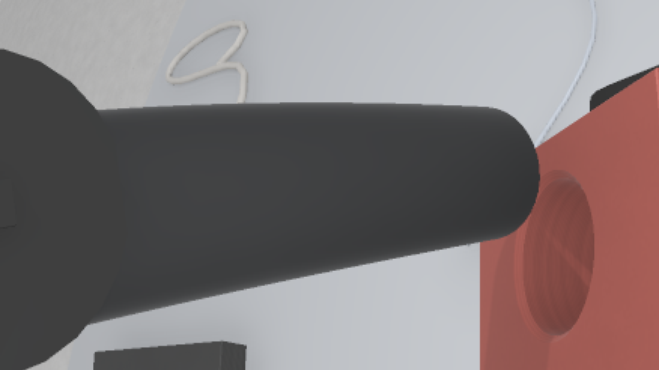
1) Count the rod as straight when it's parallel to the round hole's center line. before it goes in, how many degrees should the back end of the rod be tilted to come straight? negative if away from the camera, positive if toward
-30.5°
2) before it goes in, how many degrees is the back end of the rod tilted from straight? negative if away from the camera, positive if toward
+30.5°
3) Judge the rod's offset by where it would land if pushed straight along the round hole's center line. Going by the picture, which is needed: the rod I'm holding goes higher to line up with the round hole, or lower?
lower
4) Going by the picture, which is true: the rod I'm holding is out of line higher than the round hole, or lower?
higher
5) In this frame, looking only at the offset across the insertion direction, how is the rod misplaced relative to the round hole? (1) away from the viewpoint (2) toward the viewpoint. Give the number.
1
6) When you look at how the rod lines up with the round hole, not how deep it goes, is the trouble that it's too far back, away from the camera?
Yes
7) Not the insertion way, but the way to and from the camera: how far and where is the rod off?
3.1 mm too far from the camera
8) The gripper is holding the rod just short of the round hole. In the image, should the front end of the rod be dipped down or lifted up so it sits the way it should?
down
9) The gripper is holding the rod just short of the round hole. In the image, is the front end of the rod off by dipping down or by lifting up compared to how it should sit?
up
